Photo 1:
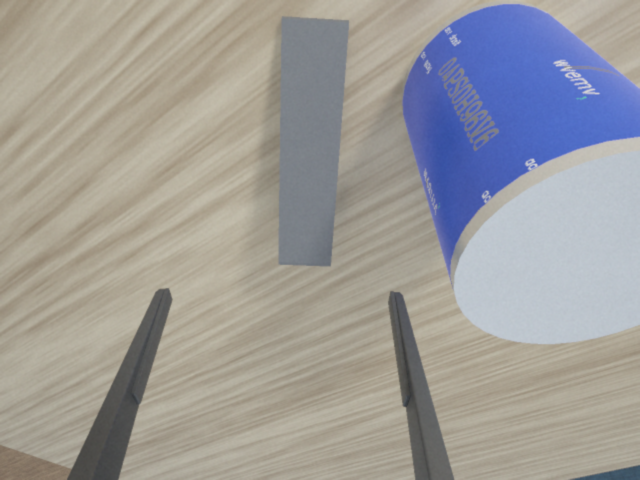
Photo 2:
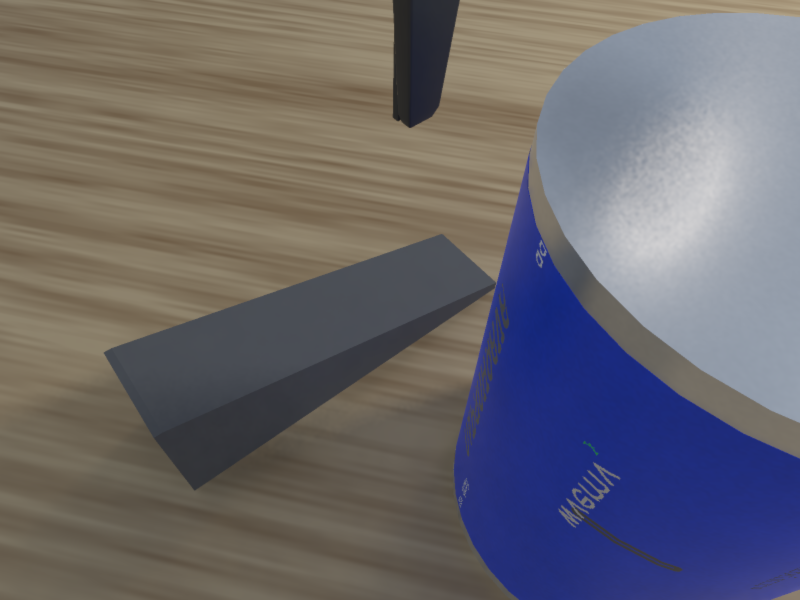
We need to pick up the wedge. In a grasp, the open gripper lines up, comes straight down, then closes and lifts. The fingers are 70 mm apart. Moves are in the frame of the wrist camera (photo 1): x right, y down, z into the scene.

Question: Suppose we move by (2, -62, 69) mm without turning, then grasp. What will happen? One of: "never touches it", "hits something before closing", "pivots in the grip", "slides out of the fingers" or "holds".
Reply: holds

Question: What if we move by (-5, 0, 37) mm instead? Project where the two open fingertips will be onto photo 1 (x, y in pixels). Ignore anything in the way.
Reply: (189, 282) and (362, 284)

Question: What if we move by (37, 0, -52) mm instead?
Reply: (267, 324) and (607, 328)

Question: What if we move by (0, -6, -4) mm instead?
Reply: (167, 275) and (390, 279)

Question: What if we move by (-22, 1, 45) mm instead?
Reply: (153, 283) and (319, 285)
